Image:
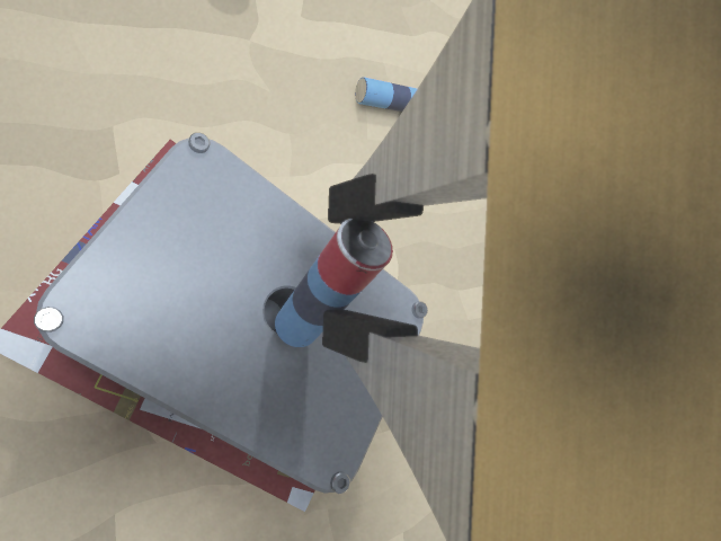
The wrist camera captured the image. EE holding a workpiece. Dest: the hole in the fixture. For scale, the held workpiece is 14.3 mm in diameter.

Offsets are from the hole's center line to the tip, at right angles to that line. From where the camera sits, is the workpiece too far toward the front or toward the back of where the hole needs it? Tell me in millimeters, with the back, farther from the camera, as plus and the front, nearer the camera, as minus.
-1.1 mm

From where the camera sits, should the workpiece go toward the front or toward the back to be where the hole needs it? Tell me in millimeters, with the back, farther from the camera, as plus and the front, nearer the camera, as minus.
+1.1 mm

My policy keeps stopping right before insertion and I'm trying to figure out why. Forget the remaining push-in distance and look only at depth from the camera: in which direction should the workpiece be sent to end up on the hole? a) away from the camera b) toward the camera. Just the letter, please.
a

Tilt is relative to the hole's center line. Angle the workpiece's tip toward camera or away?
away

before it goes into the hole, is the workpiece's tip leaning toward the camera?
yes

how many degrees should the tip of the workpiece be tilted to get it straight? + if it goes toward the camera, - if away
-4°

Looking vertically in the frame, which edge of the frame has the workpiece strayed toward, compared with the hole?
The bottom edge

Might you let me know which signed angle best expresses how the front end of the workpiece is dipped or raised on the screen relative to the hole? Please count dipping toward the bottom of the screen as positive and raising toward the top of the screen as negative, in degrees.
+18°

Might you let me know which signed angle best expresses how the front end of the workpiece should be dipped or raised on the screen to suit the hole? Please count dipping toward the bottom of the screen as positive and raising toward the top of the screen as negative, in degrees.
-18°

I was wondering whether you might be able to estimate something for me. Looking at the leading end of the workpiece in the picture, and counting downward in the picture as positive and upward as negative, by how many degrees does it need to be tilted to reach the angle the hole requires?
-18°
